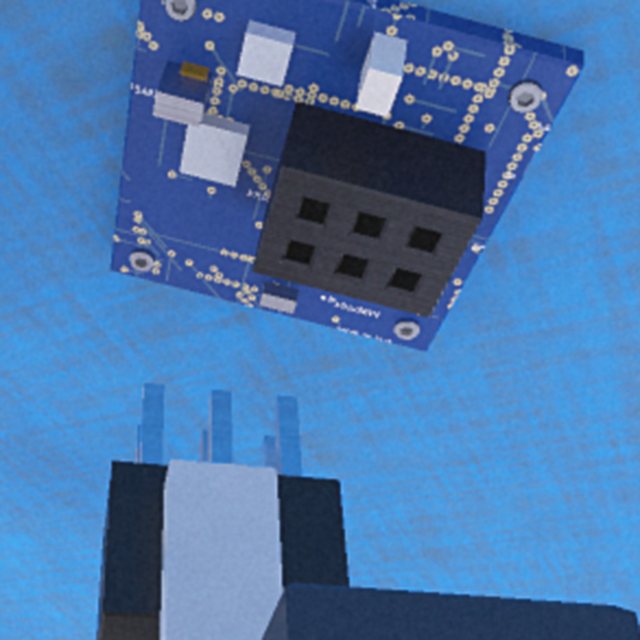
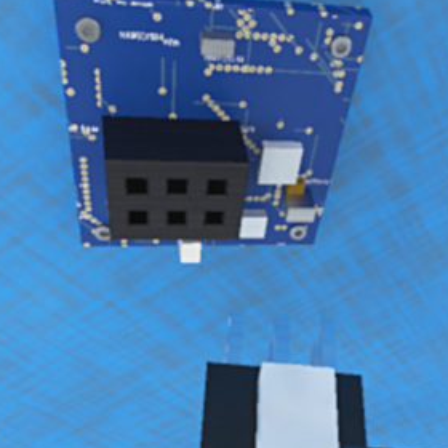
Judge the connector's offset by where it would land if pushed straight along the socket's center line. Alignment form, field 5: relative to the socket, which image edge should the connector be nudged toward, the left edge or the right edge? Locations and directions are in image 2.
Left edge

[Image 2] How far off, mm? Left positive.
-14.5 mm

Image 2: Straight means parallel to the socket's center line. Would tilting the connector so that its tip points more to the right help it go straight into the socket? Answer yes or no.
no

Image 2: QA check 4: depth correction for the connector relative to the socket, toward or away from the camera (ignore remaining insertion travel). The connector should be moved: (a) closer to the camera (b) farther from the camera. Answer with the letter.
a

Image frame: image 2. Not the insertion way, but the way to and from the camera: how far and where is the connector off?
3.0 mm too far from the camera

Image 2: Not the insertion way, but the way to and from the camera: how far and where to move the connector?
3.0 mm closer to the camera
